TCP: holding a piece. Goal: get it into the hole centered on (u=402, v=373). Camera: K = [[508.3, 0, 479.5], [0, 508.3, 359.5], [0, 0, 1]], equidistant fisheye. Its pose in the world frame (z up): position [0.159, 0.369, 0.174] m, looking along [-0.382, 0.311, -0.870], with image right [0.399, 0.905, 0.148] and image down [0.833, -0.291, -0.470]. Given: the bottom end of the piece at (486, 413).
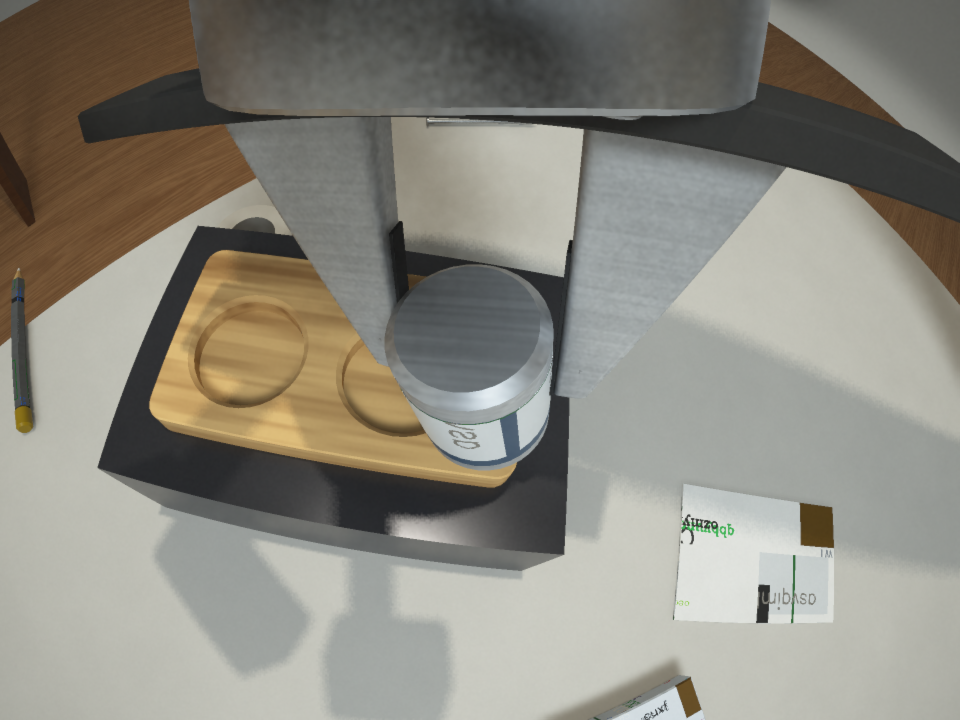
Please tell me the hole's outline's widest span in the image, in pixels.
122
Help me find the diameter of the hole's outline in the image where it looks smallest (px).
110
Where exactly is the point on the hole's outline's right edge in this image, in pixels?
(463, 385)
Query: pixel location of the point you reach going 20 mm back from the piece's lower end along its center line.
(476, 371)
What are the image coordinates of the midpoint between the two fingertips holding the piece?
(480, 375)
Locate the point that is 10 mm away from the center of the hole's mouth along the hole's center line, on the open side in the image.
(403, 354)
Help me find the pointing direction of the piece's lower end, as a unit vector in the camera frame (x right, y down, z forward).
[0.10, 0.47, 0.88]
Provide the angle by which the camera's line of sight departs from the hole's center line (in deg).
27
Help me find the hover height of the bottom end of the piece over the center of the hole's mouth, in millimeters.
18
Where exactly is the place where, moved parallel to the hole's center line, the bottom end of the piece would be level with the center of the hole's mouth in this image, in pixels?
(475, 441)
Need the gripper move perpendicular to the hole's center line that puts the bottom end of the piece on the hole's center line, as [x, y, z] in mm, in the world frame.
[-23.3, -10.2, 0.0]
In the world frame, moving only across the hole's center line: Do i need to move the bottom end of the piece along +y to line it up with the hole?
no
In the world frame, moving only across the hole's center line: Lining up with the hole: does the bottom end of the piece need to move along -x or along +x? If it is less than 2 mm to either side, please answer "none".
-x
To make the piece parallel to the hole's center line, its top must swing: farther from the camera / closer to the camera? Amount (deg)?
2° farther
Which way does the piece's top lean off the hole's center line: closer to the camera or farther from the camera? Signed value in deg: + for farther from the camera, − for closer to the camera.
-2
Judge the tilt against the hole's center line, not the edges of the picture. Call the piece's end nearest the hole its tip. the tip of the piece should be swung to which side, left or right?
left
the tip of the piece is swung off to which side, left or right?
right
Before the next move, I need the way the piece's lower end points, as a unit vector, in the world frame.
[0.09, 0.23, -0.97]
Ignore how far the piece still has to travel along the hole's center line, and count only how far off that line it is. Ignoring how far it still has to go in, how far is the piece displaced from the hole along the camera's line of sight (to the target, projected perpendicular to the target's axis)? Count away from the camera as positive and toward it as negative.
-14 mm
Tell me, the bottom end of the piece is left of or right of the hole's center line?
right
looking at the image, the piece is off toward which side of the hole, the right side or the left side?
the right side
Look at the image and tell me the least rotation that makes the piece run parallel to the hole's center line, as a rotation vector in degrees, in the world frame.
[-13, 5, 0]
